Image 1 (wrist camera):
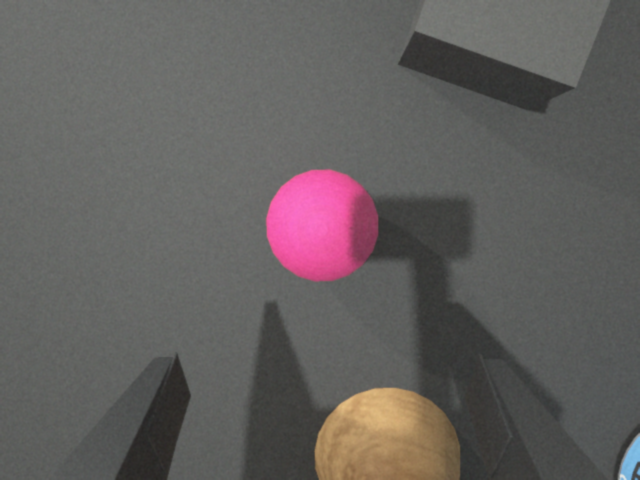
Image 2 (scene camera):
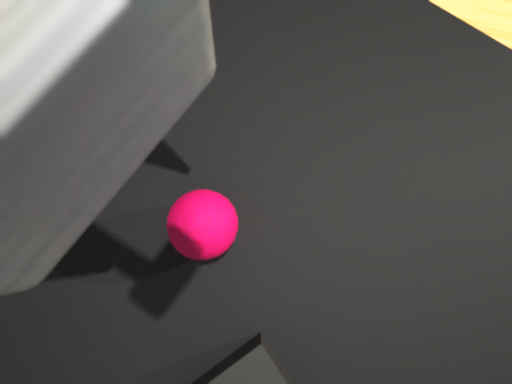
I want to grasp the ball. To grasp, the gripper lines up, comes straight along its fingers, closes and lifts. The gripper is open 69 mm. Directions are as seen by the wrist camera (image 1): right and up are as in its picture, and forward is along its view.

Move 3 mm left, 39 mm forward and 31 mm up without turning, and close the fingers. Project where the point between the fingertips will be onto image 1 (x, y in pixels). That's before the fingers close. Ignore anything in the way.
(317, 243)

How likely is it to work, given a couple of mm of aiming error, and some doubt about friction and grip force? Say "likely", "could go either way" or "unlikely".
could go either way
